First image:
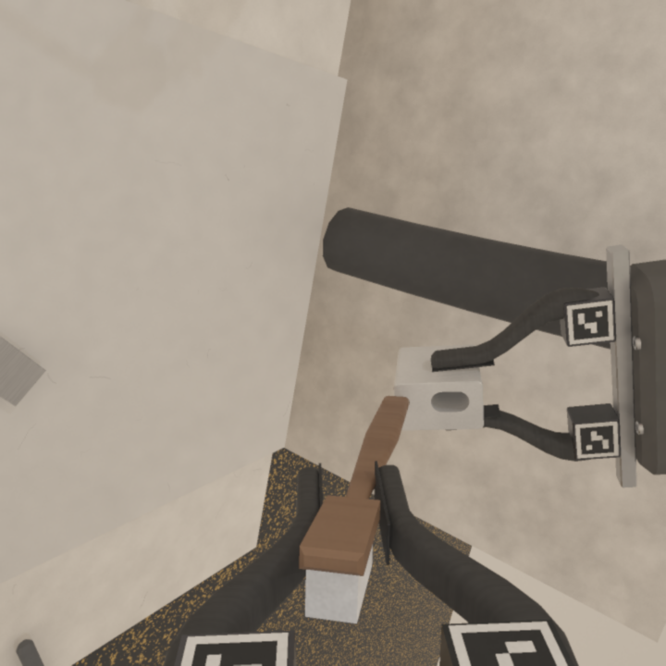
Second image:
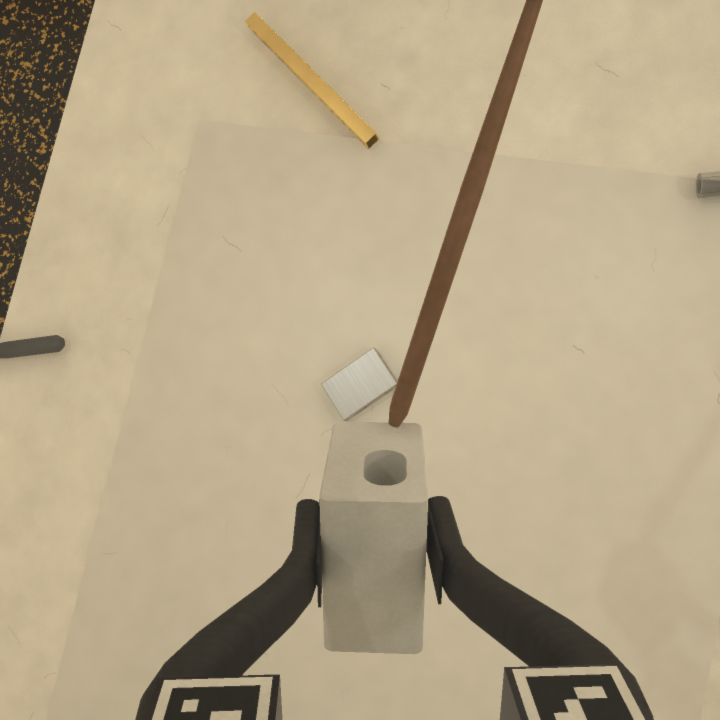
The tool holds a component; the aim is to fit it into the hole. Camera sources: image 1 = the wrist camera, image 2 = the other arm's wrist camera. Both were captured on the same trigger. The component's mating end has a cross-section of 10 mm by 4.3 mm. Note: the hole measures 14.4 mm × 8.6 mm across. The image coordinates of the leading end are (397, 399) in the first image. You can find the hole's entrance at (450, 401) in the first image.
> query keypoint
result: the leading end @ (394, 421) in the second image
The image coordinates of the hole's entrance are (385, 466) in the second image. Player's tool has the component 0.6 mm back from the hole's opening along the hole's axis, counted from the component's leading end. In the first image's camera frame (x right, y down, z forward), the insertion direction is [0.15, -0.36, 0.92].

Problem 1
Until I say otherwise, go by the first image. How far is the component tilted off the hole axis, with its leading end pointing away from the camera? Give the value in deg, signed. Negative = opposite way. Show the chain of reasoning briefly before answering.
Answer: If it were straight, the component would be seen about 28° from end-on
It's seen about 13° from end-on
Its tail end leans 28 - 13 = 15° toward the camera, so its leading end points away from the camera
Answer: 15

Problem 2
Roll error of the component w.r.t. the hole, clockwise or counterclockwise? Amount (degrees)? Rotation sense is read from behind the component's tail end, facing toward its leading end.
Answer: 5° clockwise

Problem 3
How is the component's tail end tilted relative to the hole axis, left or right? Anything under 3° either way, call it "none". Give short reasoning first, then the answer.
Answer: Leading end at (397, 399)
50 mm back along its center line: (383, 433)
If it were straight, that would be at (388, 475)
The difference has a component of 5.5 px left
At about 3.29 px/mm, that's 5.5 / 3.29 = 1.7 mm
Its tail end leans asin(1.7 / 50) = 2° that way, so its leading end points right
Answer: none
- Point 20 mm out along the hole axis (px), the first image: (451, 428)
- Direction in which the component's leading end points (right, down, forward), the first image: [0.19, -0.09, 0.98]
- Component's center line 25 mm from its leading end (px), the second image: (427, 321)
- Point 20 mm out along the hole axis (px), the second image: (386, 375)
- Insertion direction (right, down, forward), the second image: [0.00, 0.94, 0.35]
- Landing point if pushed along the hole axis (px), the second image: (394, 423)
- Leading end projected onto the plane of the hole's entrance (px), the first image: (397, 398)
